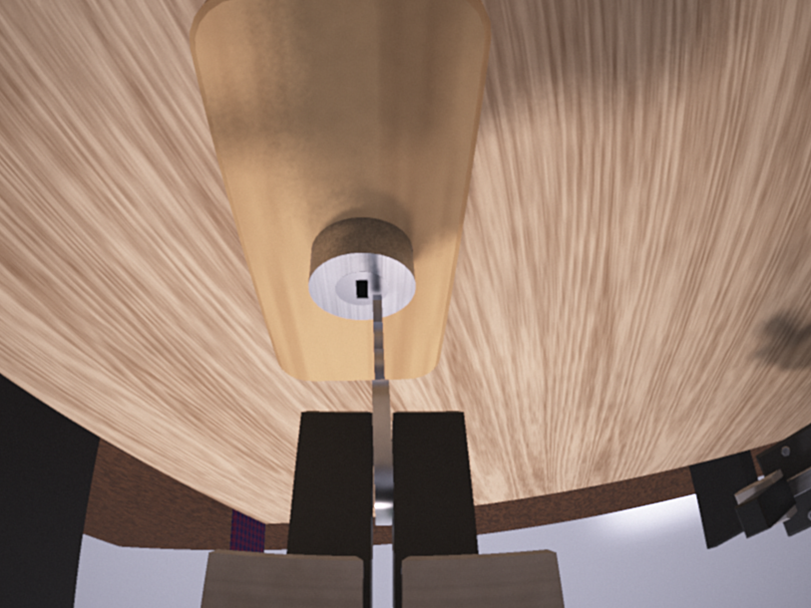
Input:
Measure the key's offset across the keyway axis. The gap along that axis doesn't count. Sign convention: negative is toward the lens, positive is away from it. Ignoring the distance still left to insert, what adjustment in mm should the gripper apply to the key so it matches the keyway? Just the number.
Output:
-1.3
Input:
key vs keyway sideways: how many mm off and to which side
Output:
3.4 mm, right
